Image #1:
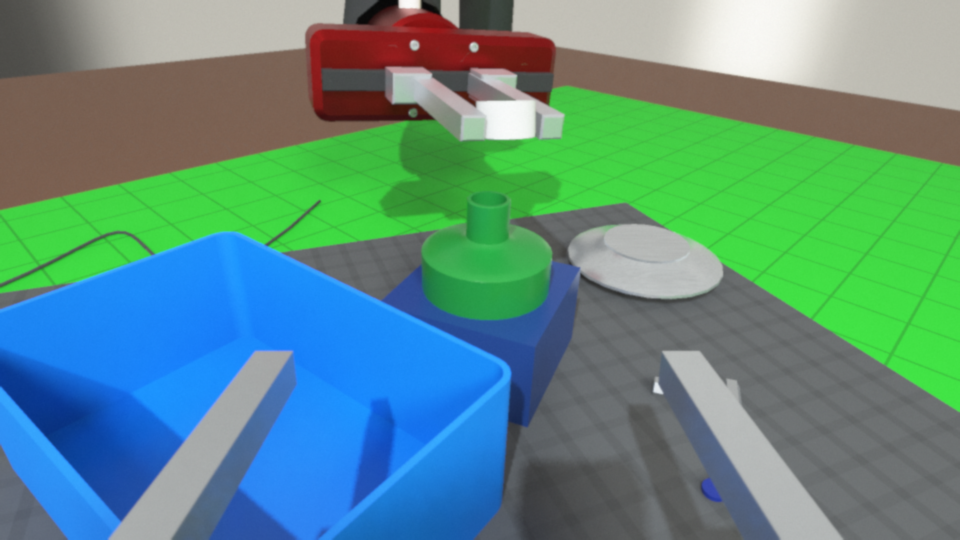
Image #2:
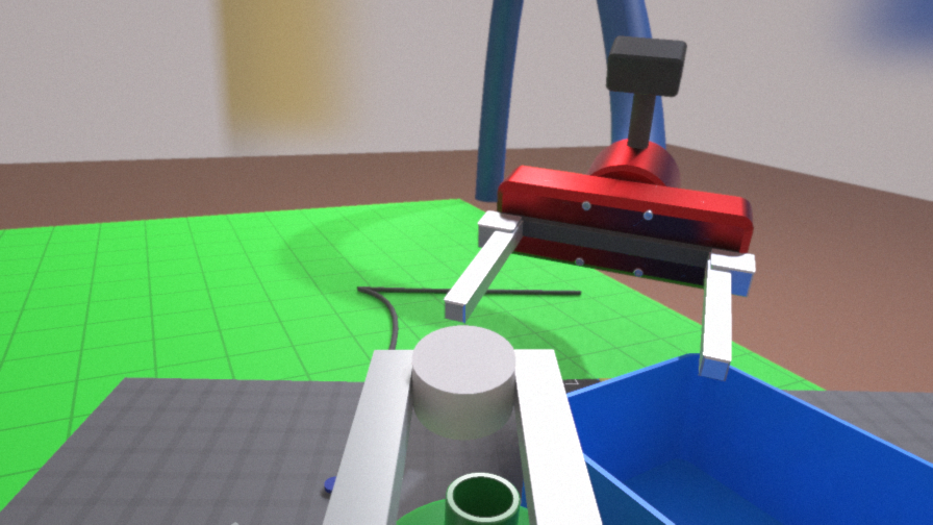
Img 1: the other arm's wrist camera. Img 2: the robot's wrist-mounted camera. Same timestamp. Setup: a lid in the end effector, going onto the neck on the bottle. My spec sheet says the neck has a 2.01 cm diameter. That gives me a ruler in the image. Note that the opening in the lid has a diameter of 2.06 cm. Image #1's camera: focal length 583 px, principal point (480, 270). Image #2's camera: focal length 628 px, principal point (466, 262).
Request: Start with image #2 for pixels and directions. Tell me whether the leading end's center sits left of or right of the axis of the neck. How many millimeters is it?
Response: 6.6 mm left
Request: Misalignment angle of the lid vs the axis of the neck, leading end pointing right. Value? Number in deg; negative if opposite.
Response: 1
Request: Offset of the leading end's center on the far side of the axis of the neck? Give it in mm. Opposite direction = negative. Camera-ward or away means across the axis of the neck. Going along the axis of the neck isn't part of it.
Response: 0.1
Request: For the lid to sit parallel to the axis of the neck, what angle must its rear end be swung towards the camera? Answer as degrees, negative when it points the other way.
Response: -12
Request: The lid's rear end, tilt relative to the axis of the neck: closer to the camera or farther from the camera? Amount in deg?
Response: 12 degrees closer
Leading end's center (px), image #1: (506, 137)
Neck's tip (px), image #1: (488, 198)
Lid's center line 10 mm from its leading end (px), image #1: (505, 113)
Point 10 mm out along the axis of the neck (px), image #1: (489, 177)
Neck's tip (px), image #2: (482, 496)
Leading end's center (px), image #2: (463, 403)
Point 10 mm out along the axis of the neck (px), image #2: (485, 464)
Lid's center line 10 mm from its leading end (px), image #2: (463, 373)
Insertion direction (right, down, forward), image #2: [-0.05, 0.94, 0.33]
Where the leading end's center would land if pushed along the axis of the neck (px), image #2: (458, 493)
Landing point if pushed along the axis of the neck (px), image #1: (502, 197)
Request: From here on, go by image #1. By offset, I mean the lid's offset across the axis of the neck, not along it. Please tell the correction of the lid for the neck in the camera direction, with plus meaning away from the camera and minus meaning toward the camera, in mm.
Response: -2.1 mm
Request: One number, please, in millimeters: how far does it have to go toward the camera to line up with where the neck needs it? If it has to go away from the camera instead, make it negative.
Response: +2.1 mm
